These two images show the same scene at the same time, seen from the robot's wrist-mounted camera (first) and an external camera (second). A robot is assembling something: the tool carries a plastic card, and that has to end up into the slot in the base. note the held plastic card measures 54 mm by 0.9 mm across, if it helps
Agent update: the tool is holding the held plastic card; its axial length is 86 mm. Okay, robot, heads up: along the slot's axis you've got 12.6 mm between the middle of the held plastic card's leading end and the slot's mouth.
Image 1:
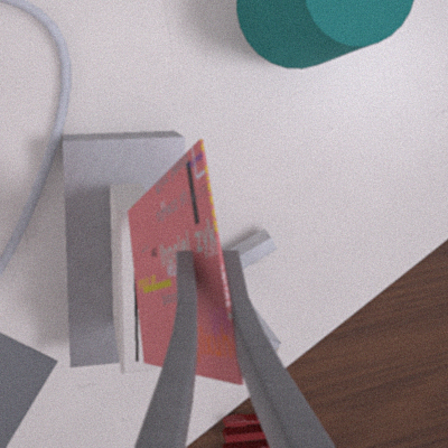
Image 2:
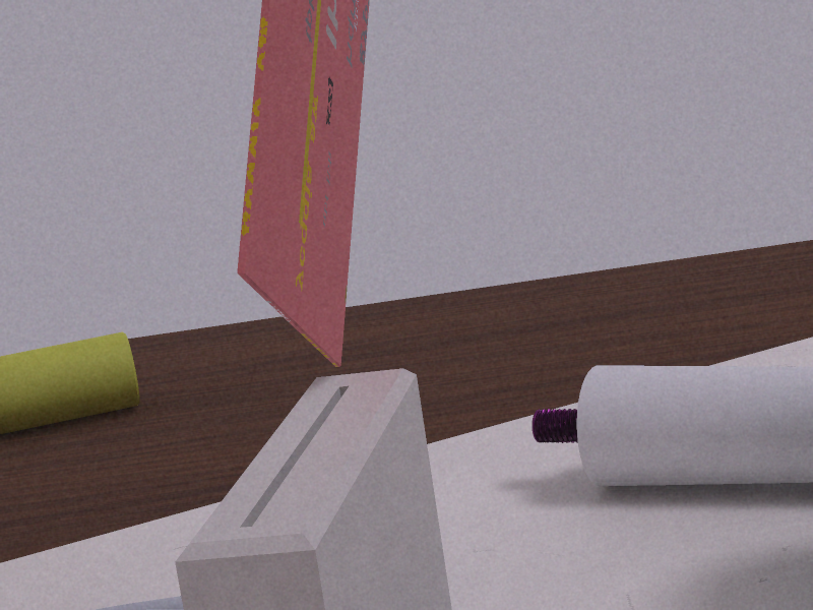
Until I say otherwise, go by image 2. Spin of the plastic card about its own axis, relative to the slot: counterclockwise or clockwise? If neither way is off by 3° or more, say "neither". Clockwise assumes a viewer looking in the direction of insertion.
neither

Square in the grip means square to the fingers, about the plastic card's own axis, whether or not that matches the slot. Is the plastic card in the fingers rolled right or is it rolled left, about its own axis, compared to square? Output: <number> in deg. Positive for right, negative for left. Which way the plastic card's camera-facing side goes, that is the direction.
7

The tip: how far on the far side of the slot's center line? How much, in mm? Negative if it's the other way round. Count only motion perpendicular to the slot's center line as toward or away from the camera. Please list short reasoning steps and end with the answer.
Image 2: tip at (294, 326), slot at (300, 448)
Image 1: tip at (136, 283), slot at (135, 295)
Let g be the gap along the axis, d the offset away from image 2's camera, and s the offset to the right in image 2
s ≈ 1.7 mm
In image 2 it looks 14.9 mm out along the axis: 0.96 g + 0.27 d = 14.9
In image 1 it looks -4.2 mm out along the axis: 0.41 g - 0.91 d - 0.03 s = -4.2
Solving: g = 12.6 mm, d = 10.3 mm
Answer: 10.3

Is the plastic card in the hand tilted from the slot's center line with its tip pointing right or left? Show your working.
Tip at (294, 326)
30 mm back along its center line: (314, 95)
If it were straight, that would be at (255, 85)
The difference has a component of 58.4 px right
At about 8.1 px/mm, that's 58.4 / 8.1 = 7.2 mm
Its back end leans asin(7.2 / 30) = 14° that way, so its tip points left
Answer: left

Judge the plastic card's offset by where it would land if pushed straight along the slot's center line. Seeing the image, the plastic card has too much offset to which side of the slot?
The right

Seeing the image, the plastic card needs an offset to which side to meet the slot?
The left

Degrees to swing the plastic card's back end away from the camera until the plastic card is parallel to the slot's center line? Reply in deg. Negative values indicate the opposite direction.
-24

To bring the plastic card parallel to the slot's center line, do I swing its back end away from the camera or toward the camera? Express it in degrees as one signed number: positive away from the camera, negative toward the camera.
-24
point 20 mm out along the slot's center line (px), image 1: (141, 319)
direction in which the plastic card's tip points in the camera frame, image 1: [-0.25, 0.37, 0.89]
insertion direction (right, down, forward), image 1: [-0.15, -0.07, 0.99]
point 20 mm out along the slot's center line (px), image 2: (273, 285)
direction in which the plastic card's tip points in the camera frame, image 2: [-0.07, 0.97, -0.22]
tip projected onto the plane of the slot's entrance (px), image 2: (310, 423)
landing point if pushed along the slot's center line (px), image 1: (132, 270)
